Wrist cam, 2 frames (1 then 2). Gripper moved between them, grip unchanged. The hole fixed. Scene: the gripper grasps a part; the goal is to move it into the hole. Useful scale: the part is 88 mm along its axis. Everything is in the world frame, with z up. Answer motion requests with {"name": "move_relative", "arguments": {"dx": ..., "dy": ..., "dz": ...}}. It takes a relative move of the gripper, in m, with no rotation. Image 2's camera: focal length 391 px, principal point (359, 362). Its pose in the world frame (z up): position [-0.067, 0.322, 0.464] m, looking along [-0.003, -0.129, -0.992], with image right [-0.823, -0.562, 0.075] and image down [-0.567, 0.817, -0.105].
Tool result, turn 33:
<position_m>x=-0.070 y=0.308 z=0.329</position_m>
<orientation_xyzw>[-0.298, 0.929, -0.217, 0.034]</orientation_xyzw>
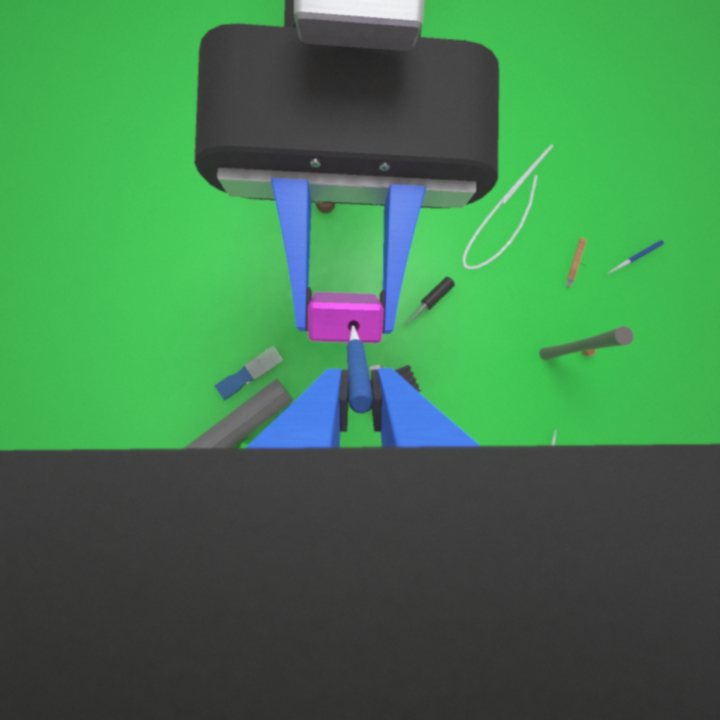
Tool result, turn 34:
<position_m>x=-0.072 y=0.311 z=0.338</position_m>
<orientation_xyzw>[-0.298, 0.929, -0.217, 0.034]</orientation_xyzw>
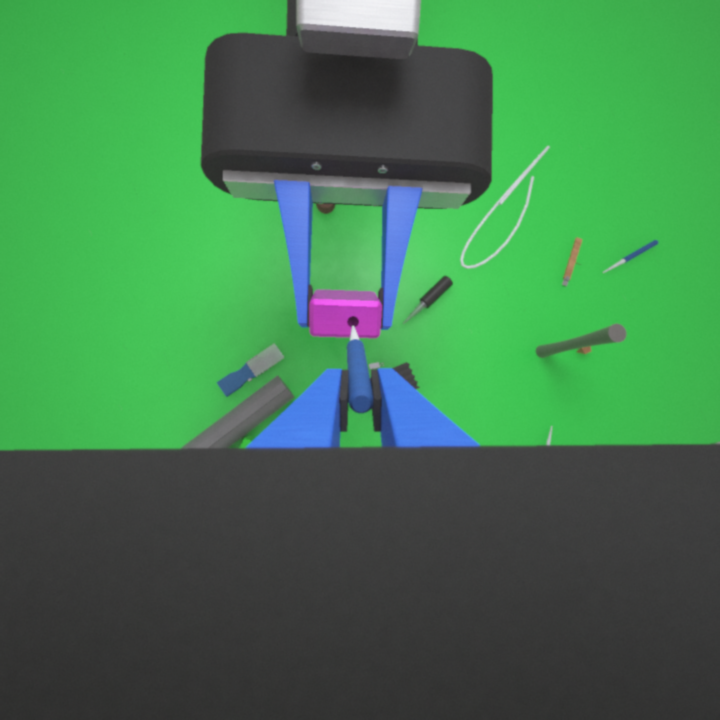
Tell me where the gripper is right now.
x=-0.072 y=0.311 z=0.338
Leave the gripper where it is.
{"name": "move_relative", "arguments": {"dx": 0.000, "dy": 0.000, "dz": 0.000}}
